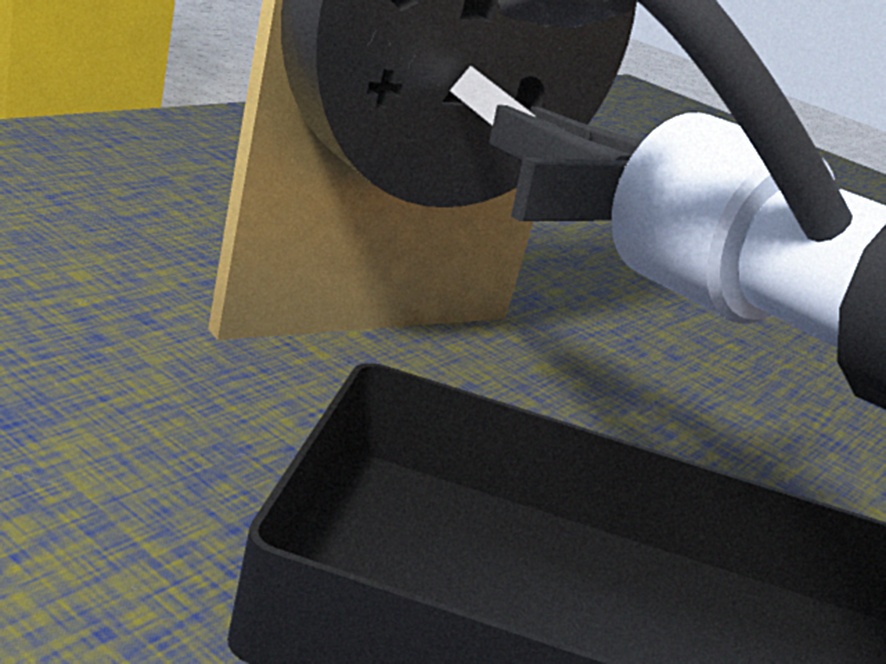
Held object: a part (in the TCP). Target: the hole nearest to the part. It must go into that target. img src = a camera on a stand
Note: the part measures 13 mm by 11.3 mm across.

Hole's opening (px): (458, 94)
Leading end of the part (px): (465, 82)
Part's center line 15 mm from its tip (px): (484, 98)
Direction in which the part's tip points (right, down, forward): [-0.51, -0.56, 0.65]
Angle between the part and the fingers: 11 deg
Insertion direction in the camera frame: [-0.53, -0.48, 0.70]
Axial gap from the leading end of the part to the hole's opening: 2.3 mm
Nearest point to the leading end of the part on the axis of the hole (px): (461, 95)
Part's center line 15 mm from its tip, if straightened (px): (485, 94)
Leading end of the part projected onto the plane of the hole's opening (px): (462, 80)
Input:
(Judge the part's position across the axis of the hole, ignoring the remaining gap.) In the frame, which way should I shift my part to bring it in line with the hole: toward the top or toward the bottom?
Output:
bottom
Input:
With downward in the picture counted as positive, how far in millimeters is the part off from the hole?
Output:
-5.4 mm
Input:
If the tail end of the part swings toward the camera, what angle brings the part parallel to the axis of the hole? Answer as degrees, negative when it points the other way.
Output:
2
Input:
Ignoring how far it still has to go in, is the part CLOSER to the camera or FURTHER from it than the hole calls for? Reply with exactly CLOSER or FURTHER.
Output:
CLOSER
